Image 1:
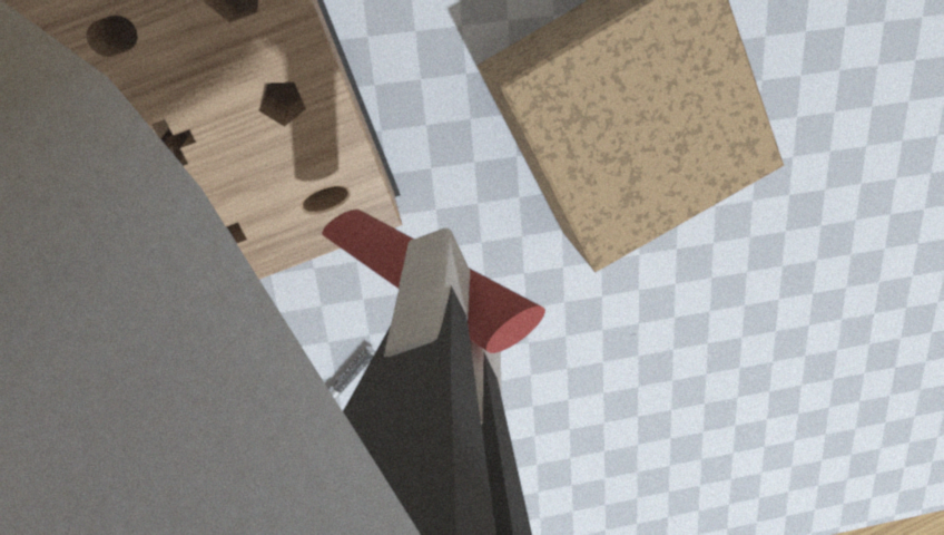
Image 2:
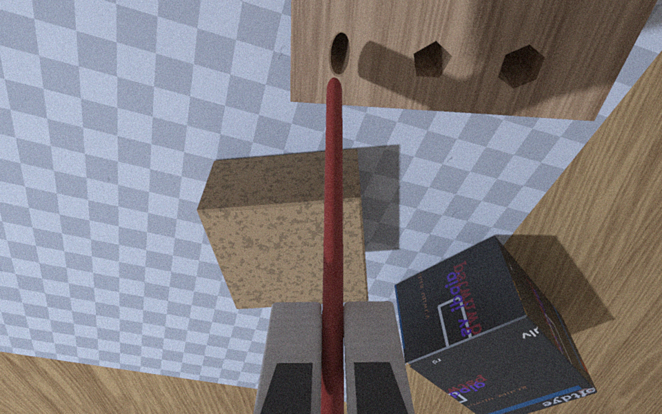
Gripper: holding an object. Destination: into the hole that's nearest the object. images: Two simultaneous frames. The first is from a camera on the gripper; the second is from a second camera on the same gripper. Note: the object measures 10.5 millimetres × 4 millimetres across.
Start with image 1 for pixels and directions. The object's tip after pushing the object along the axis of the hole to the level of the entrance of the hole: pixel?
(340, 199)
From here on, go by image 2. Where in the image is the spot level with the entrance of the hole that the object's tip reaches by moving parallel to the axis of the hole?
(334, 66)
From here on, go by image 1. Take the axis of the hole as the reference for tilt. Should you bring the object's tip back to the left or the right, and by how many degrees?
The right, 18°
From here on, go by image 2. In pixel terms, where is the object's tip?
(334, 93)
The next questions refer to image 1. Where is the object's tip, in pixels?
(342, 222)
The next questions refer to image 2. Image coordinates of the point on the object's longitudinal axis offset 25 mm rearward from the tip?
(333, 176)
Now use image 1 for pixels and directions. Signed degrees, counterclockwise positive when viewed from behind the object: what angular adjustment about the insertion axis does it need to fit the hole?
-5
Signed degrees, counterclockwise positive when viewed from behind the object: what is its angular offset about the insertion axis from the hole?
+5
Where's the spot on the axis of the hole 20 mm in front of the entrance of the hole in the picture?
(325, 228)
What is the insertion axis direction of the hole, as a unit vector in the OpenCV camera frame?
[-0.18, -0.40, 0.90]
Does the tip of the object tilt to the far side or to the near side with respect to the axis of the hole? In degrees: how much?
8° to the far side
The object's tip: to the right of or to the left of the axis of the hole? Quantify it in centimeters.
0.4 cm right
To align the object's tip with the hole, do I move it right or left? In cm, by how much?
0.4 cm left
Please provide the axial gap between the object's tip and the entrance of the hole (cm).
1.6
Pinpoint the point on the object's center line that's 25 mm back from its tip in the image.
(383, 248)
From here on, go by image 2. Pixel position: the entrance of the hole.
(340, 54)
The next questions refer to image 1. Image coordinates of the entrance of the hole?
(325, 199)
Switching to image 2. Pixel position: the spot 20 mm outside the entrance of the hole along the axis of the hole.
(341, 87)
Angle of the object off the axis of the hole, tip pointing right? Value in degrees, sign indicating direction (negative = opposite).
1
